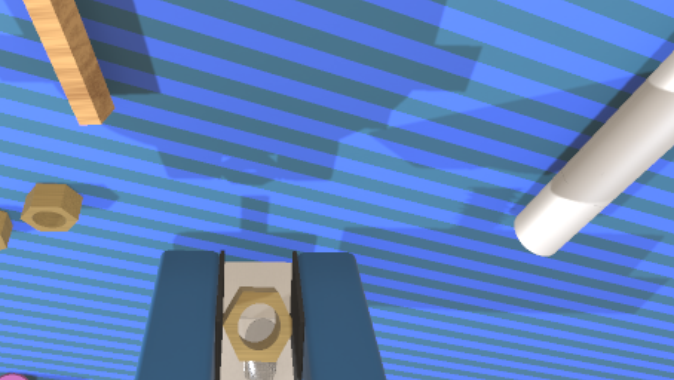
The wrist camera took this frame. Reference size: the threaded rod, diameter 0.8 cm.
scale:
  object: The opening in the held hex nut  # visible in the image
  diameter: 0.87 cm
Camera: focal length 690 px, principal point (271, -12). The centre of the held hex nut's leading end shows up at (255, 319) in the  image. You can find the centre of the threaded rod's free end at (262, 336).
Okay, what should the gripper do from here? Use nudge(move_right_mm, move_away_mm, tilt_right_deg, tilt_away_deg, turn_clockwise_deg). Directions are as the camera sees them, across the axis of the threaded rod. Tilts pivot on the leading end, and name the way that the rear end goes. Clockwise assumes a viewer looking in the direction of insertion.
nudge(1.9, 0.2, -8, 31, 0)
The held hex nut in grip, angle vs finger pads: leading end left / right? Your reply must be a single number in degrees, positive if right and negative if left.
-6
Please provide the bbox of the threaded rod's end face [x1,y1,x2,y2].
[245, 318, 280, 354]
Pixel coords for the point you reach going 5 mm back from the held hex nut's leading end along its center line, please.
(258, 324)
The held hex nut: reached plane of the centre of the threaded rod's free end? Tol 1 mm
no
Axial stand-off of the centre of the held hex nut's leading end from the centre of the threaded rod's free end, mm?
10 mm
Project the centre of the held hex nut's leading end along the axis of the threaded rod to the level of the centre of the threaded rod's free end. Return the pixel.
(254, 336)
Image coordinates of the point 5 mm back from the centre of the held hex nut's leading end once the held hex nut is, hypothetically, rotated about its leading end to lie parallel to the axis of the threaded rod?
(256, 309)
